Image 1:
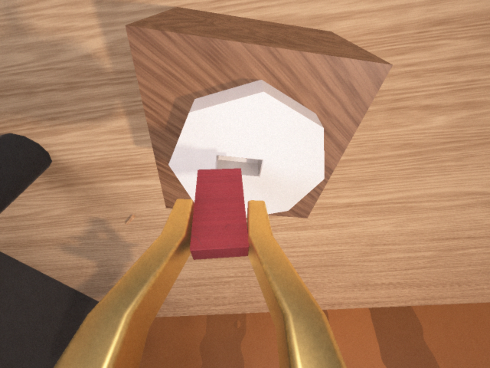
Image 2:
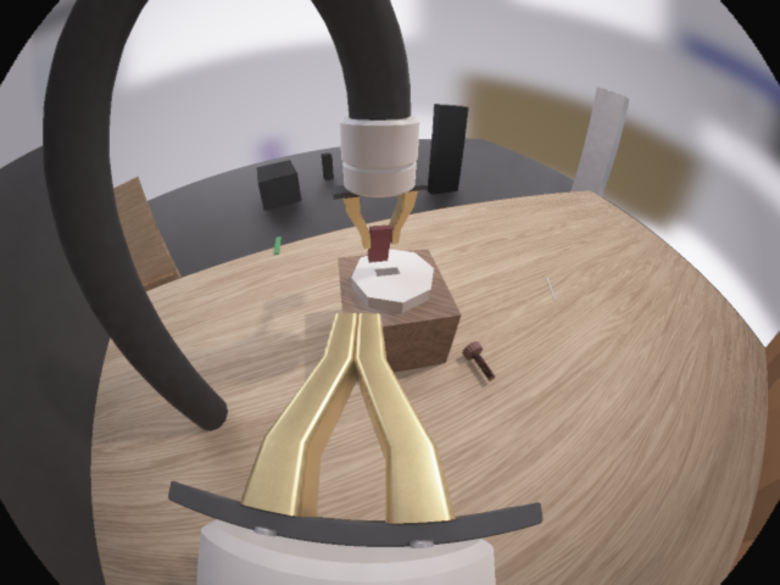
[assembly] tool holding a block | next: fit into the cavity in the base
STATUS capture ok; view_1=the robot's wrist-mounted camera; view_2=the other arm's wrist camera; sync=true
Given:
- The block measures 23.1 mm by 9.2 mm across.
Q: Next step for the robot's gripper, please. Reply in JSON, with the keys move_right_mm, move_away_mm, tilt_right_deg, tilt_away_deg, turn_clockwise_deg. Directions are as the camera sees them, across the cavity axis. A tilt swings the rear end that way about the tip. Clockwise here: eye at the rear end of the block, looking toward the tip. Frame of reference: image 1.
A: {"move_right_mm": 10.7, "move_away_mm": 5.8, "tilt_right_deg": -5, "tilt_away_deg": -3, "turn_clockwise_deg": 5}

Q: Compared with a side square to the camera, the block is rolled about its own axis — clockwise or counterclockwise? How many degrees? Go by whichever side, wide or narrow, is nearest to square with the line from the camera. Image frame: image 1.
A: 3° counterclockwise
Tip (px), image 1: [220, 174]
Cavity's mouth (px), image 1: [238, 167]
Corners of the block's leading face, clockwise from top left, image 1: [197, 169], [241, 167], [240, 179], [199, 181]
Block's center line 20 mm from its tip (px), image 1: [220, 203]
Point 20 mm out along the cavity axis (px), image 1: [238, 190]
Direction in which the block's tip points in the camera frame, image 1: [-0.08, -0.74, 0.67]
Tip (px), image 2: [377, 259]
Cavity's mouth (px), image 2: [387, 271]
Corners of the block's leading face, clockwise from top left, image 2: [367, 258], [385, 256], [388, 261], [368, 263]
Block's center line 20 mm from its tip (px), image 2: [378, 246]
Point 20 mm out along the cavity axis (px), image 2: [387, 258]
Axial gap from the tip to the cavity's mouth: 15 mm
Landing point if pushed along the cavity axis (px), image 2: [377, 269]
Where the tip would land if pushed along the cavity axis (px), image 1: [222, 158]
